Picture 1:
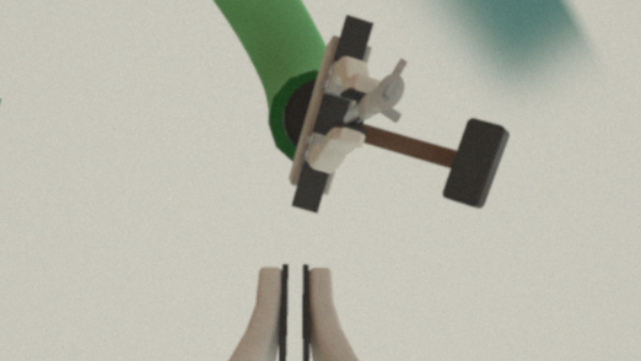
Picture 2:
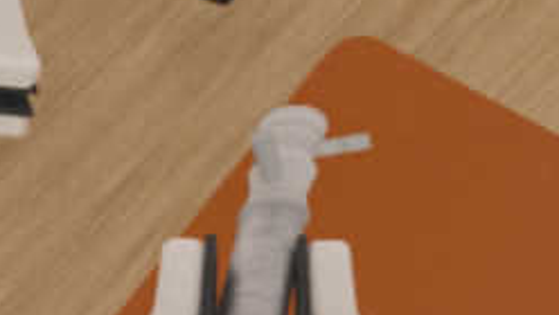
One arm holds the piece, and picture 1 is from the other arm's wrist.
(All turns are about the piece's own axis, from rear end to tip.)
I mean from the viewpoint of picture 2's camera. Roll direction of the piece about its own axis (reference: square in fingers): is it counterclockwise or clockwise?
counterclockwise
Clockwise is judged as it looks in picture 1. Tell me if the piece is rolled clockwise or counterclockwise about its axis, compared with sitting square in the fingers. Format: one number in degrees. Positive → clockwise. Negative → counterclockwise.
+16
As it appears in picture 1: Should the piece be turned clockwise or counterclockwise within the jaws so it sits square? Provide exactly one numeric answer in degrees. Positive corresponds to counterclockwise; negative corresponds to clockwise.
+16
